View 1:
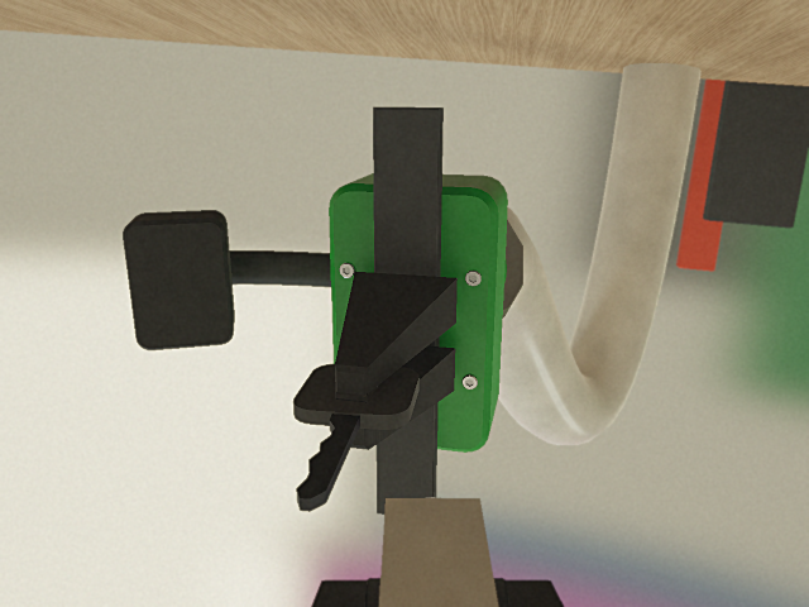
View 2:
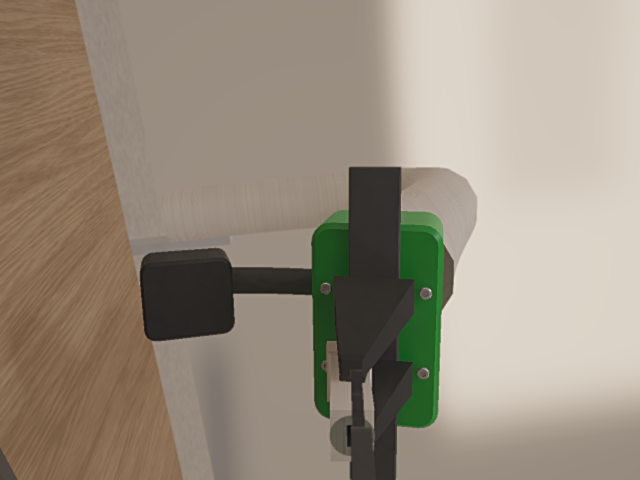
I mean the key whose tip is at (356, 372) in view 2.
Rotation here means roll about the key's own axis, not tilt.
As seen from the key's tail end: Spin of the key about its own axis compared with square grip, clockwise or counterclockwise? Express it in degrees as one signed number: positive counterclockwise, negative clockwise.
0
